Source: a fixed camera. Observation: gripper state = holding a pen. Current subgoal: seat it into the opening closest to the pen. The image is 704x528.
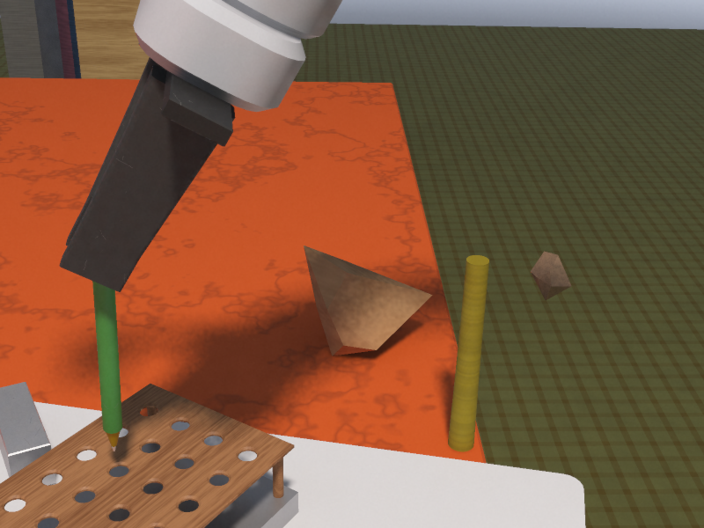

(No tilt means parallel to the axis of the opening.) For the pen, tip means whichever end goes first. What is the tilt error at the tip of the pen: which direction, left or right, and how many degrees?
Left, 2°
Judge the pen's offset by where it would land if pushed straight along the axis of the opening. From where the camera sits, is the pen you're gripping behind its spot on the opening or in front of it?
In front
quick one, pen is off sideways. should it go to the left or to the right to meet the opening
to the right
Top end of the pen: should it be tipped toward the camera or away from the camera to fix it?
away
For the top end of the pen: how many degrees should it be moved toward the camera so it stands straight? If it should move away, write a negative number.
-7°
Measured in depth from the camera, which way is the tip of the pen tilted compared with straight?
Away from the camera
